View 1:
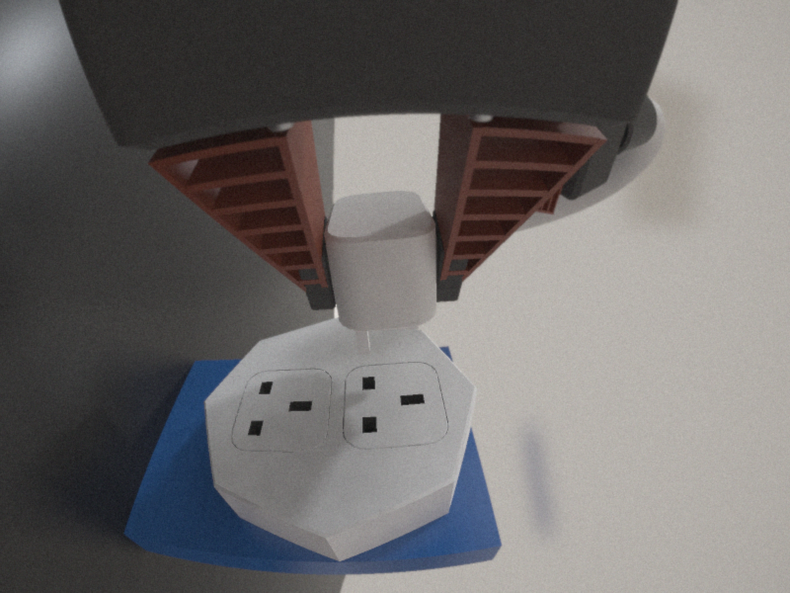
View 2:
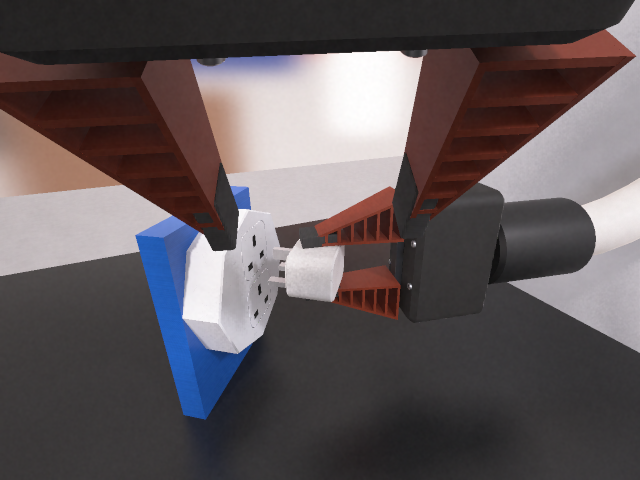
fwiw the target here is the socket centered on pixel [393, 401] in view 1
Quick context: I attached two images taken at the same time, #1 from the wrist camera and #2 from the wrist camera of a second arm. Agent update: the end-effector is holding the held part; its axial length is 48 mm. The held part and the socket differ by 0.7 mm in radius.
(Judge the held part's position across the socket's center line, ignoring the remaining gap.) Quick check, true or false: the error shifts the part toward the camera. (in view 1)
False

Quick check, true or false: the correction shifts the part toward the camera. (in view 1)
True
